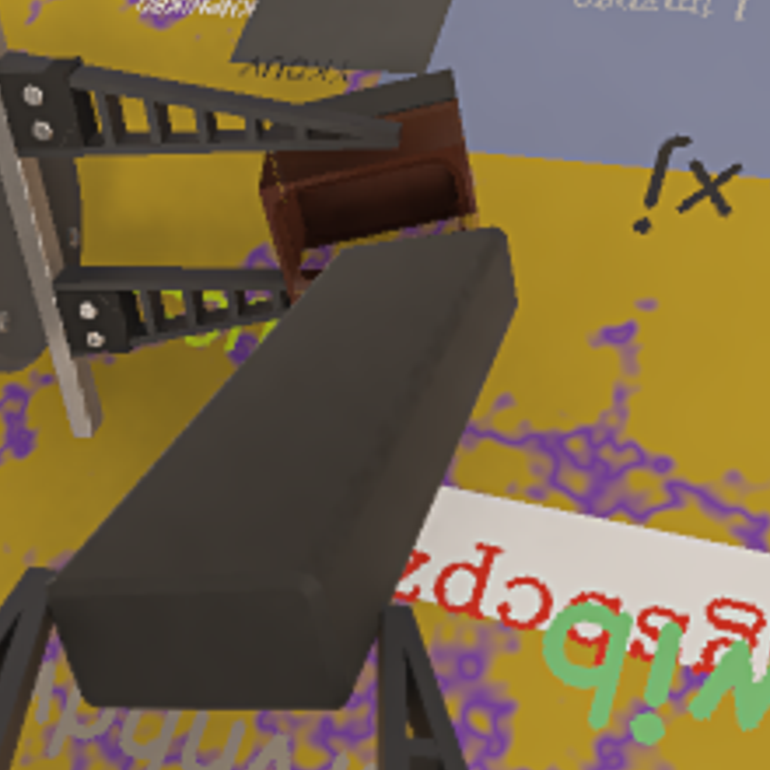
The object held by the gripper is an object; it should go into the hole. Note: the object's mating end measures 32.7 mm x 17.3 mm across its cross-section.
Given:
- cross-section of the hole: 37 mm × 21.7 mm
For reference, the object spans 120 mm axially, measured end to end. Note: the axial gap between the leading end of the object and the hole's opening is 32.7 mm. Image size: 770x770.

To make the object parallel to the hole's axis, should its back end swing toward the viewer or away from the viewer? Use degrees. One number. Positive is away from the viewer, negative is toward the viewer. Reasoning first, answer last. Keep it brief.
Tip at [428, 278]
50 mm back along its center line: [359, 385]
If it were straight, that would be at [440, 424]
The difference has a component of 36.5 px toward the viewer
At about 5.46 px/mm, that's 36.5 / 5.46 = 6.7 mm
Its back end leans asin(6.7 / 50) = 8° that way, so its tip points away from the viewer
=> 8
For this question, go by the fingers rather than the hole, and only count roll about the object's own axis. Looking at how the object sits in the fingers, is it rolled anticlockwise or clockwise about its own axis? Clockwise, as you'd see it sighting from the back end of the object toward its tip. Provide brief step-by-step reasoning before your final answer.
Across its tip, its midline runs from [353, 288] to [506, 268]
Square in the fingers, that would run from [352, 262] to [506, 295]
So it's rolled about 20° anticlockwise
=> anticlockwise
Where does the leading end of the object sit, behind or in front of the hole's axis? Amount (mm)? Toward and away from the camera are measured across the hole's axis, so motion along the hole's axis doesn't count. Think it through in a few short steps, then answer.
Tip at [428, 278], hole at [374, 229]
Gap along the axis ≈ 32.7 mm
Pushed straight in, it lands at [422, 208]
Its miss has a component of 17.7 px toward the viewer
Scale that way ≈ 4.4 px/mm
Offset = 17.7 / 4.4 = 4.0 mm
=> in front, 4.0 mm
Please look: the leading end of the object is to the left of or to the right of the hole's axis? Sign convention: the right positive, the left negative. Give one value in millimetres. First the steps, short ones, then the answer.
Tip at [428, 278], hole at [374, 229]
Gap along the axis ≈ 32.7 mm
Pushed straight in, it lands at [422, 208]
Its miss has a component of 48.2 px to the right
Scale that way ≈ 4.74 px/mm
Offset = 48.2 / 4.74 = 10.2 mm
=> 10.2
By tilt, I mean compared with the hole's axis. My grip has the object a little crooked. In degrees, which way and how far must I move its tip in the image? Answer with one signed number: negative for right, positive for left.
14°
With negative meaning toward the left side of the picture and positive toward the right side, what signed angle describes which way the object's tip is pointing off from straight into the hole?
+14°
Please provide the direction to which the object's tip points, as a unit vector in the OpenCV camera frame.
[0.29, -0.45, 0.84]
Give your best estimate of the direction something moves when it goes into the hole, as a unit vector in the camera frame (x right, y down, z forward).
[0.04, -0.58, 0.82]
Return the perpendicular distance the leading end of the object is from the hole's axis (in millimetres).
10.9 mm
